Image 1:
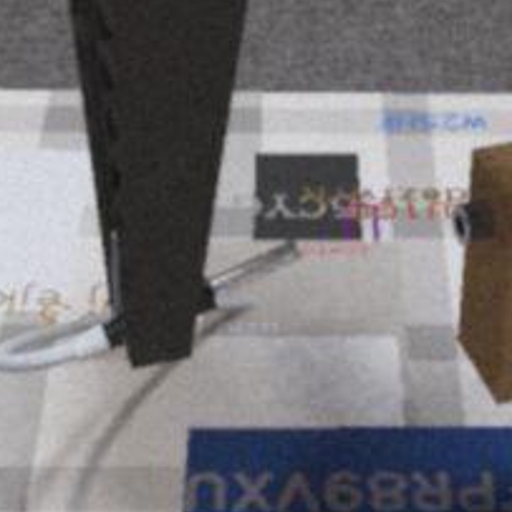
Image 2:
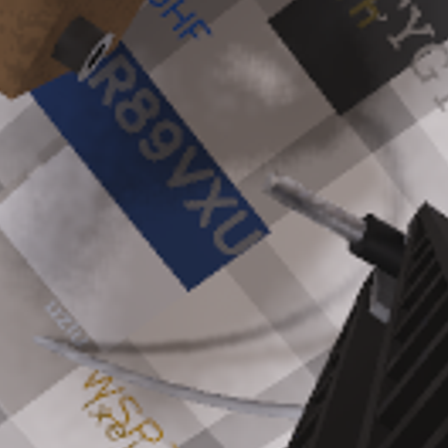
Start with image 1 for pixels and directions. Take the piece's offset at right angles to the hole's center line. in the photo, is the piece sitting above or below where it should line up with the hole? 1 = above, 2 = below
1

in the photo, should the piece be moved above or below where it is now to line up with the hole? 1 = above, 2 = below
2

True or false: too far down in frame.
False

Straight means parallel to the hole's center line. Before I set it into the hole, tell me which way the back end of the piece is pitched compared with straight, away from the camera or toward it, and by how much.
Away from the camera by 13°

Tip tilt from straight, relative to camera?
13° toward the camera.

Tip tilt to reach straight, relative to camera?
13° away from the camera.

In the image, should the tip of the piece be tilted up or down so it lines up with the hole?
down
